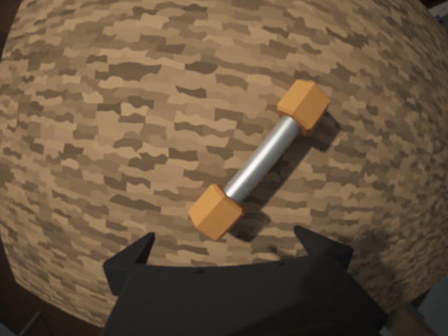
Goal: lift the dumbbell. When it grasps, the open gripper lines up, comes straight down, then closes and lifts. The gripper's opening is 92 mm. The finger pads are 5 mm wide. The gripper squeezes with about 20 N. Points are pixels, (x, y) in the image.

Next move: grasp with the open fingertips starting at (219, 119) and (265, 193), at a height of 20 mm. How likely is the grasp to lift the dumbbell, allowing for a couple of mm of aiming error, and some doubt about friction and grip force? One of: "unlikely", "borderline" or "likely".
borderline
